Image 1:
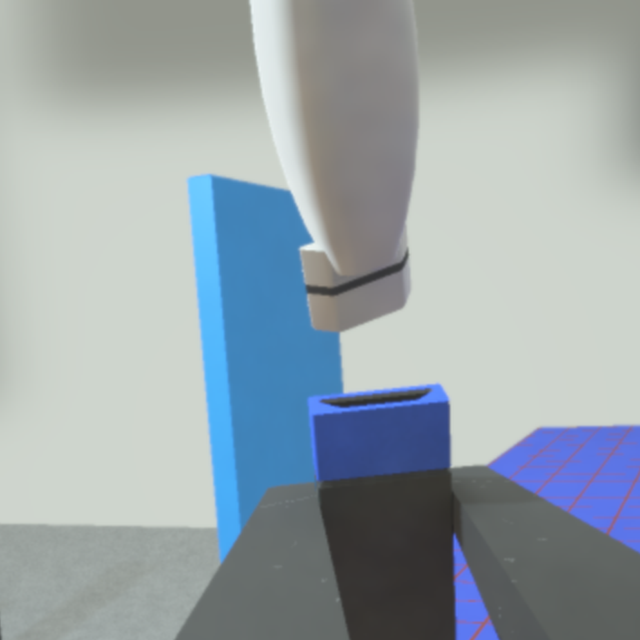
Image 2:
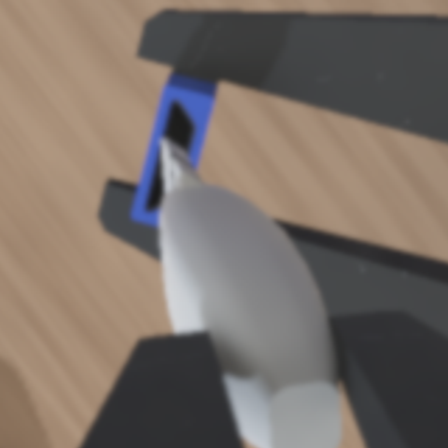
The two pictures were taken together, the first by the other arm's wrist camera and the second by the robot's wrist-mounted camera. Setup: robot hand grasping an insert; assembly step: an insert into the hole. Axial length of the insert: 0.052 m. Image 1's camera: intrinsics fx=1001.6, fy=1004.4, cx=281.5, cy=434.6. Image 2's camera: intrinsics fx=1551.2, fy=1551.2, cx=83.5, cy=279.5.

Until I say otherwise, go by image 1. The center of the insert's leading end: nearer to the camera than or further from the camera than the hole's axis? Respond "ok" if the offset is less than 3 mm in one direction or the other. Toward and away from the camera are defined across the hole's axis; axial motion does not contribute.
ok
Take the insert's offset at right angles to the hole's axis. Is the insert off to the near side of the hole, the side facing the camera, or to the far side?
near
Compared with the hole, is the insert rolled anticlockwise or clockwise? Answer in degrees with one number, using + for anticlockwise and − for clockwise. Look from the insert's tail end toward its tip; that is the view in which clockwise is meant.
19
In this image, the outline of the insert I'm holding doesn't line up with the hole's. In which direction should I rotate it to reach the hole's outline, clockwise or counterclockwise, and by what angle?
Clockwise, 19°.
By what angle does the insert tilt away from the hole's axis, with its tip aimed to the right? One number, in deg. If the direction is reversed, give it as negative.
3
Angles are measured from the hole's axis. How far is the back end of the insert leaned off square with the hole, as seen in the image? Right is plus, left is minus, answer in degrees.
-3°
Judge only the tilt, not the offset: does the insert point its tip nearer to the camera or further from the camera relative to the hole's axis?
further
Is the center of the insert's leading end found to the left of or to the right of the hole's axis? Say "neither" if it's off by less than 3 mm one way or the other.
neither
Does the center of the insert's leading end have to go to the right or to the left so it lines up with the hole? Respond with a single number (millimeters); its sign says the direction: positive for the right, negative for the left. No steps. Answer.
0.6
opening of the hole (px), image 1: [377, 398]
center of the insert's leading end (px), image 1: [367, 315]
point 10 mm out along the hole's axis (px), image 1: [372, 320]
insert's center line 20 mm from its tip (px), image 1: [348, 156]
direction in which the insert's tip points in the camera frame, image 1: [0.15, 0.76, 0.64]
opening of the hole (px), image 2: [172, 159]
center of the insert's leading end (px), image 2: [176, 189]
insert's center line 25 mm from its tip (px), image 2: [228, 283]
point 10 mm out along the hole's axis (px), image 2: [166, 177]
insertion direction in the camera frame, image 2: [0.12, -0.28, 0.95]
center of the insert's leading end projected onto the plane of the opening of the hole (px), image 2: [183, 168]
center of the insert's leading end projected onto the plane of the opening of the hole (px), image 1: [372, 403]
